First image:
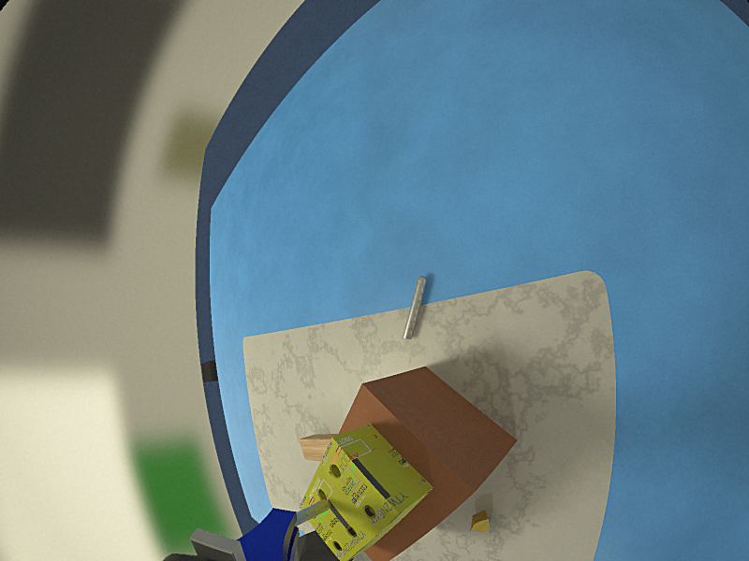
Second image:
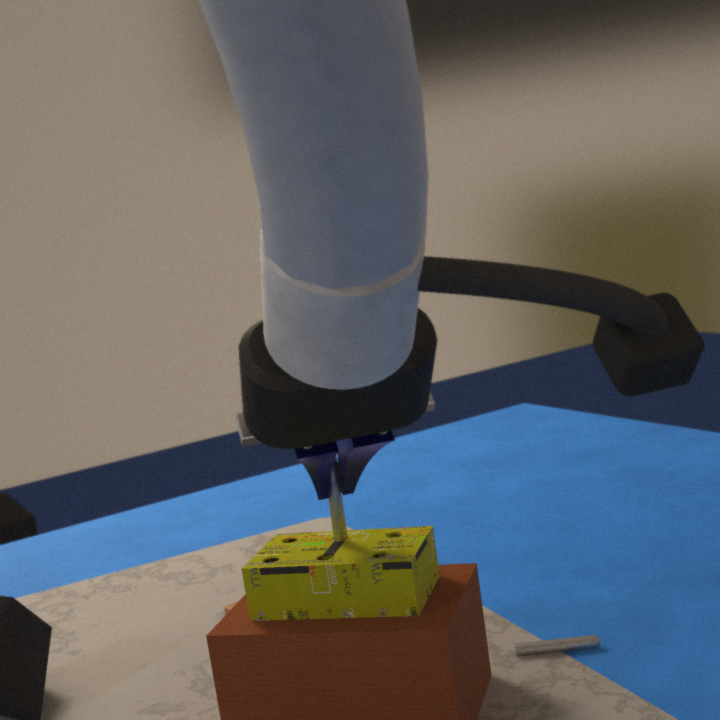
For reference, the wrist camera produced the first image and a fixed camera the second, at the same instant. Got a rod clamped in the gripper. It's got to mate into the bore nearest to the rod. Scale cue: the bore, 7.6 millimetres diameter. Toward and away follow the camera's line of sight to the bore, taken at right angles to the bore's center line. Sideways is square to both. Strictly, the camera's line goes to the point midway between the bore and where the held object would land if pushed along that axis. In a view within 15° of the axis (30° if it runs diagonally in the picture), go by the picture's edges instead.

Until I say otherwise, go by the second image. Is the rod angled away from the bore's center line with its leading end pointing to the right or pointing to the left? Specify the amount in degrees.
left, 1°

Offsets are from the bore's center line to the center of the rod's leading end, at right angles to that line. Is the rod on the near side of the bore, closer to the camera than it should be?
Yes

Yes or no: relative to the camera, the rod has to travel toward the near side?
No
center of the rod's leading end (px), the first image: (329, 502)
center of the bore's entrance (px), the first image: (321, 495)
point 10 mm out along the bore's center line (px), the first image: (307, 501)
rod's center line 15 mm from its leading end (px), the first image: (308, 513)
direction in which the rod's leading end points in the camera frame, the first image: [0.64, 0.03, 0.77]
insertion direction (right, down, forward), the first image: [0.68, 0.03, 0.73]
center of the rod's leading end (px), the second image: (341, 541)
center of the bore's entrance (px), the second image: (341, 537)
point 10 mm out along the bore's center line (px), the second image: (338, 518)
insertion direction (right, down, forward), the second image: [0.14, 0.98, 0.15]
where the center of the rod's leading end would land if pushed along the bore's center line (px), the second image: (341, 541)
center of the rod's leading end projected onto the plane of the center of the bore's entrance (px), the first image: (329, 502)
